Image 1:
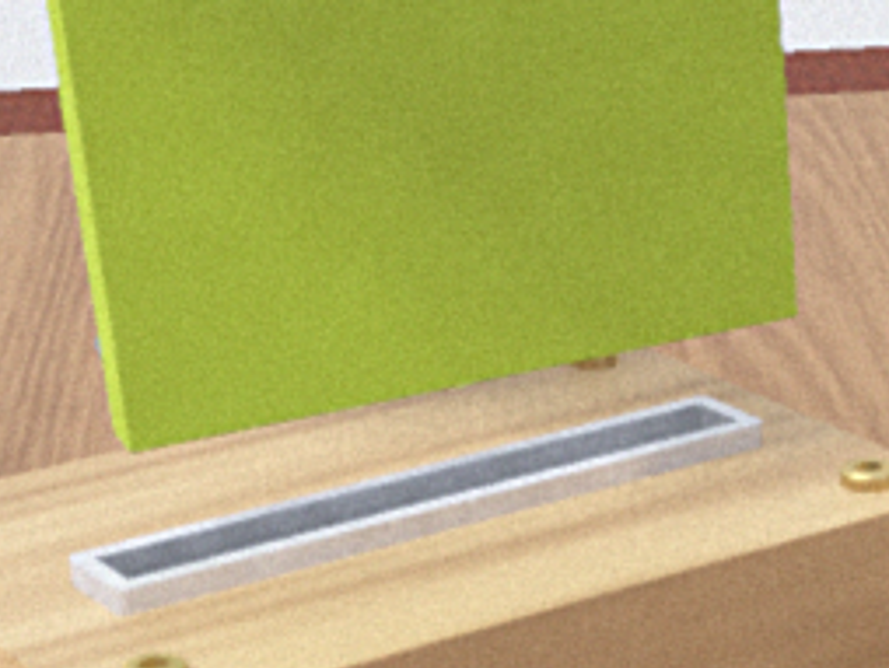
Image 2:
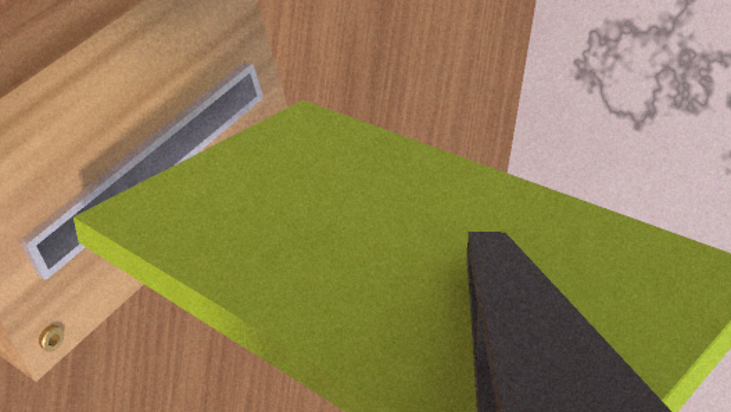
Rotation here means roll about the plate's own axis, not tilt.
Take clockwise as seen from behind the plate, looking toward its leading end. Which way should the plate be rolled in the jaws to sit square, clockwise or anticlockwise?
clockwise

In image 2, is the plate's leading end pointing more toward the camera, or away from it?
away

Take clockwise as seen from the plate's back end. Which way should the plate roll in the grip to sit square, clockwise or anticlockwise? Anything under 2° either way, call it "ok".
clockwise

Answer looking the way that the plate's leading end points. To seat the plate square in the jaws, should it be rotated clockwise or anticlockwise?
clockwise
